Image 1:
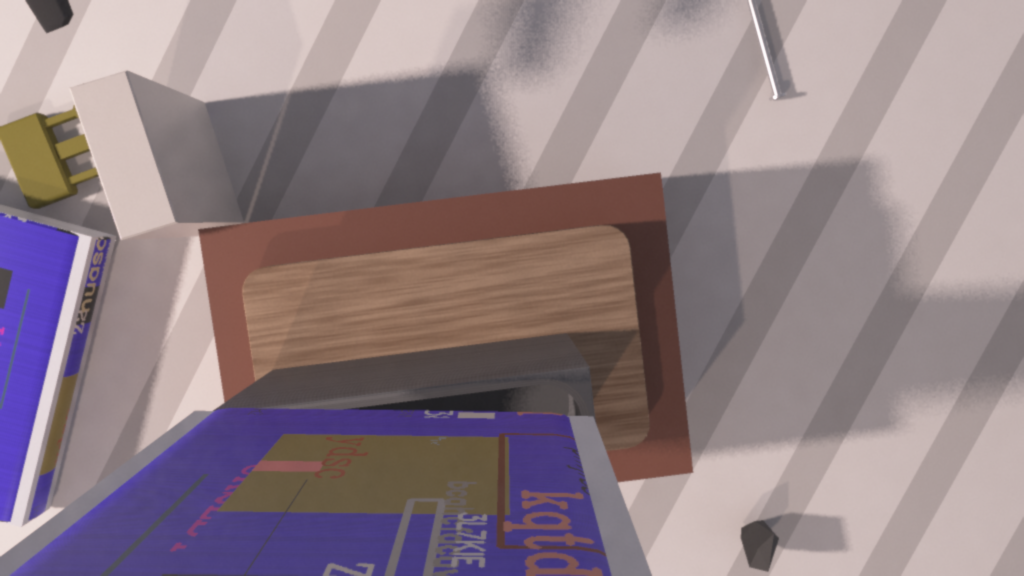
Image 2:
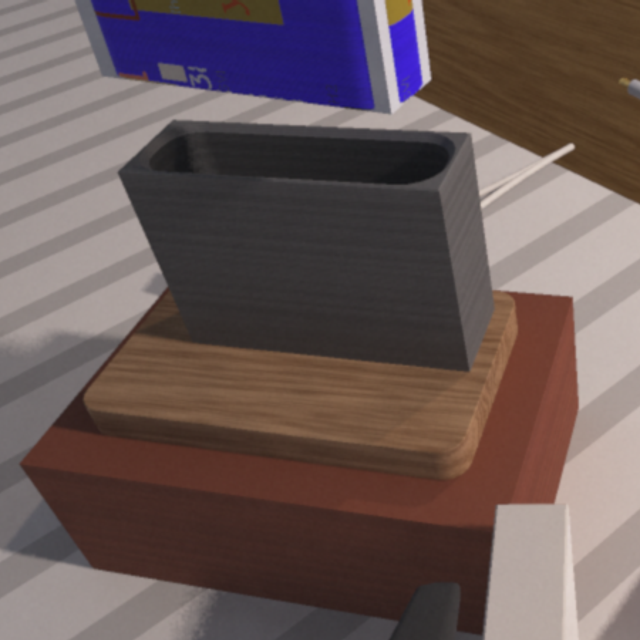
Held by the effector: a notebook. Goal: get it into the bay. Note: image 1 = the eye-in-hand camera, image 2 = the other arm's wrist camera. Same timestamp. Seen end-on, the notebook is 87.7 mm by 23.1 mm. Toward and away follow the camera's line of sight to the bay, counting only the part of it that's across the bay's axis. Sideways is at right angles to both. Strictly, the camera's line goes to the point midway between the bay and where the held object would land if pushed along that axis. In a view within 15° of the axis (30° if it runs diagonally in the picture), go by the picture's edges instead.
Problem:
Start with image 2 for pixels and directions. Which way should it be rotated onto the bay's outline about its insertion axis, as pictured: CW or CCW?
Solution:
CCW
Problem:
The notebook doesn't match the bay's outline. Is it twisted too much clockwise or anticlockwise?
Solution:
clockwise
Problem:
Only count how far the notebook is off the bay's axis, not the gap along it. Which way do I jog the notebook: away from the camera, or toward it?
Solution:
away
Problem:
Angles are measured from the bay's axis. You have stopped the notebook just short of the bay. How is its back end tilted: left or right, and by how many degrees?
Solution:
Right, 2°
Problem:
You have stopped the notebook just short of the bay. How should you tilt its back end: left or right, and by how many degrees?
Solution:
Left, 2°
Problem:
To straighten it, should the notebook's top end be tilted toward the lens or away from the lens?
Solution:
Toward the lens, 2 degrees.
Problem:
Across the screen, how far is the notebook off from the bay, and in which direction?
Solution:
2.2 mm to the left
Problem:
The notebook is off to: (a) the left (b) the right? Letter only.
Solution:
a
